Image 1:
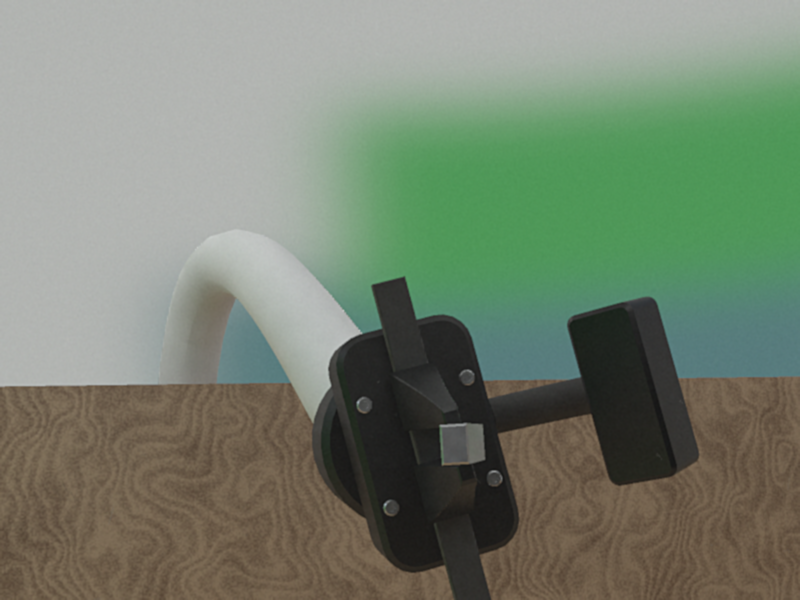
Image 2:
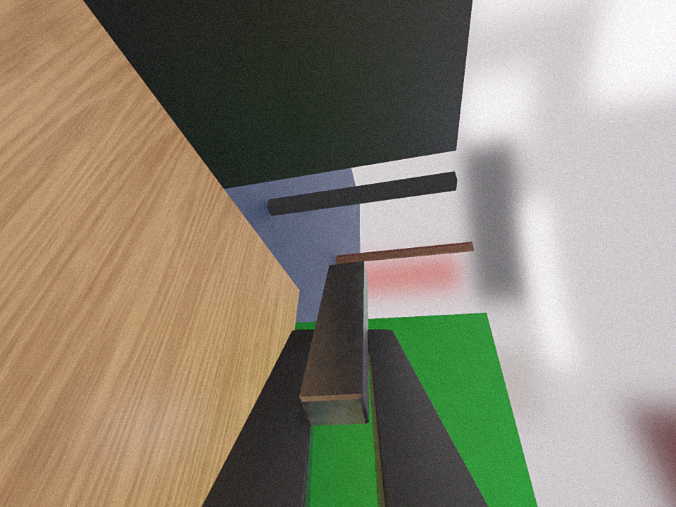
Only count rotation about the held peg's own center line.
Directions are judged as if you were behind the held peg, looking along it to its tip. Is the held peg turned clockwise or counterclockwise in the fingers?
Counterclockwise

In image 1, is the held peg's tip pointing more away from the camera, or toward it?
Toward
